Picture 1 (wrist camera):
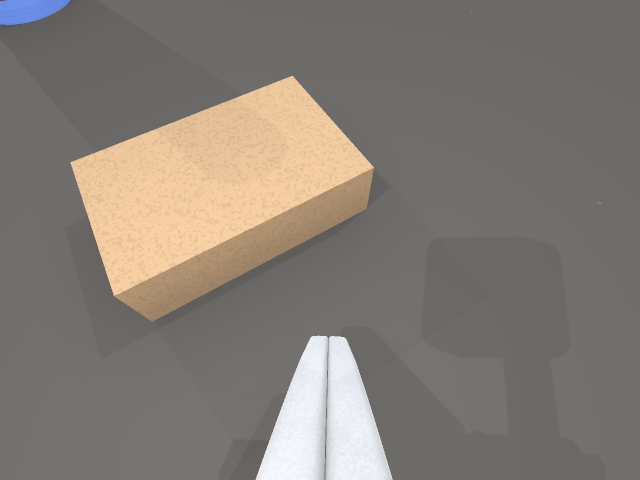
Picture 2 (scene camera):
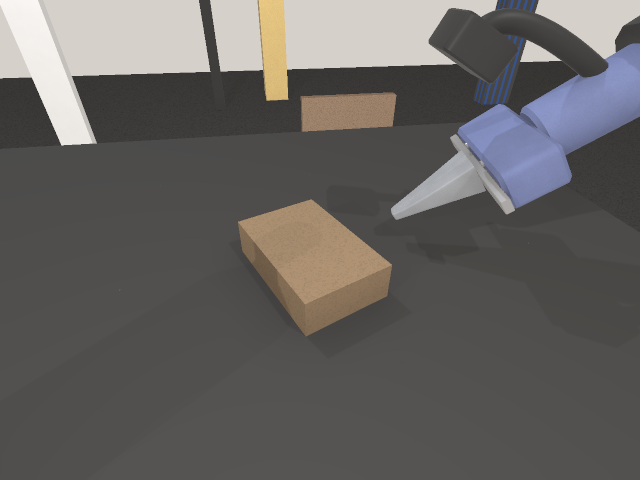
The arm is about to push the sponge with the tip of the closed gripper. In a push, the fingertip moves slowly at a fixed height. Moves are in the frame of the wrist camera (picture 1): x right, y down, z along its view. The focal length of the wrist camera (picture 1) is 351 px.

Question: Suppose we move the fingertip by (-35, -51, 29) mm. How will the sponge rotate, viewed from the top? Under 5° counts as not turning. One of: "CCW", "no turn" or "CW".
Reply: no turn

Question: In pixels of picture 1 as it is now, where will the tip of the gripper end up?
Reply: (239, 193)
